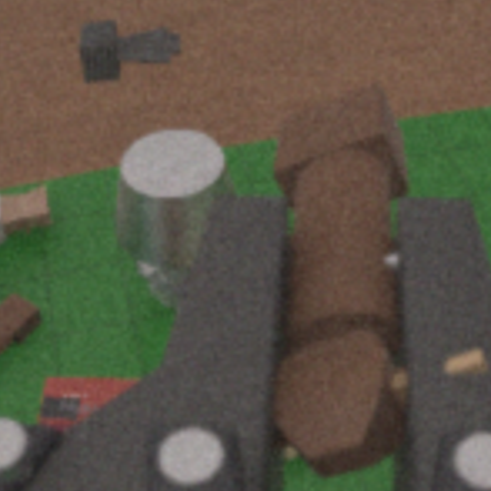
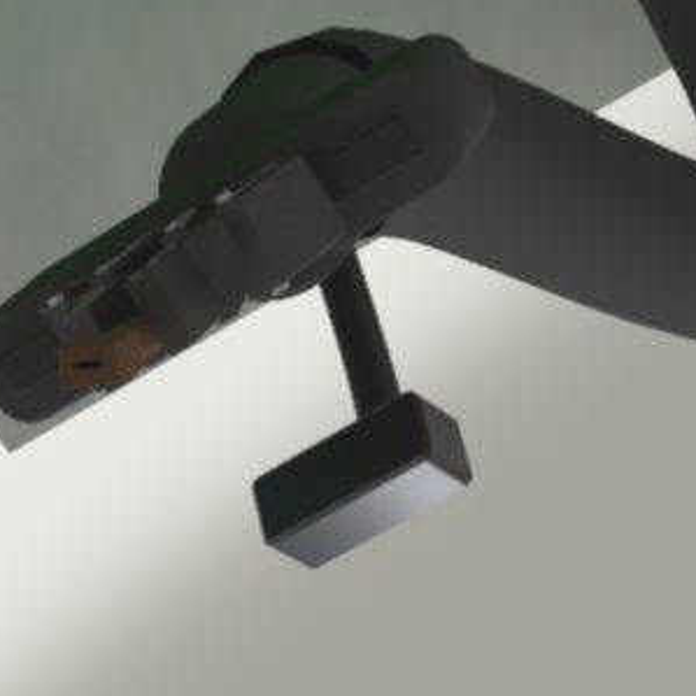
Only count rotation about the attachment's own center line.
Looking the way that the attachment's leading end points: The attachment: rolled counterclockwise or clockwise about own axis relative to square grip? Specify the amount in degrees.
counterclockwise, 23 degrees
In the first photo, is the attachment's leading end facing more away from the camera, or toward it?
away
